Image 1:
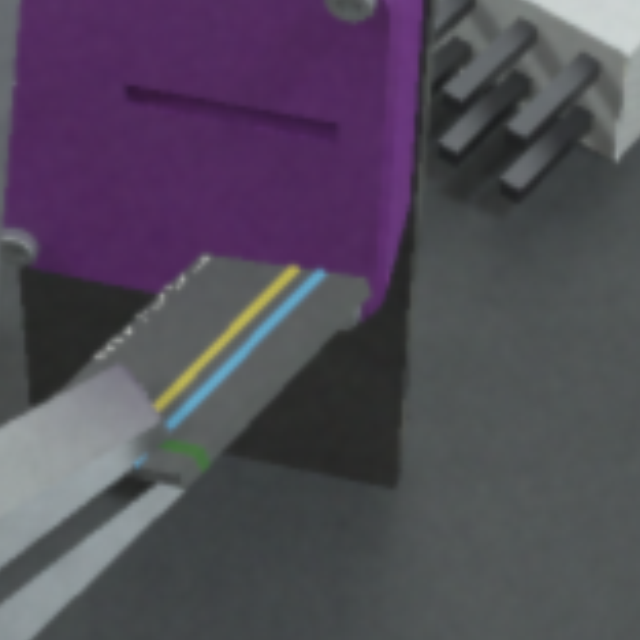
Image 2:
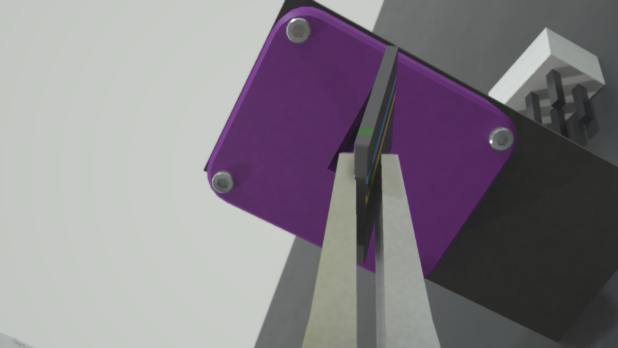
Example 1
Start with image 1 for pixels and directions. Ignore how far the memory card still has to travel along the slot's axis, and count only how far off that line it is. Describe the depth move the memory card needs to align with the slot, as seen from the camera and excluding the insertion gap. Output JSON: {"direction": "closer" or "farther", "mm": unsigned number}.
{"direction": "farther", "mm": 3}
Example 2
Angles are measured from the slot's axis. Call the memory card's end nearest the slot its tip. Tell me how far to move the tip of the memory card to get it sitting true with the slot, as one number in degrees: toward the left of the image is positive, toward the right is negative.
23°
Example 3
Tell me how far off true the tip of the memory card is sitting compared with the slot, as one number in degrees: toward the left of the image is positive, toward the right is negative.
-23°
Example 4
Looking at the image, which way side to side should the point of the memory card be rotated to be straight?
Left
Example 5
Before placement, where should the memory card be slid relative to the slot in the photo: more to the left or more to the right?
It should be slid more to the left.
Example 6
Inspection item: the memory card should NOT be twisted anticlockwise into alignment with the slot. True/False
True
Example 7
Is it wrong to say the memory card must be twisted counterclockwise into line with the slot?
Yes
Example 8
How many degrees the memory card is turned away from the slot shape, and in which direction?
27° counterclockwise
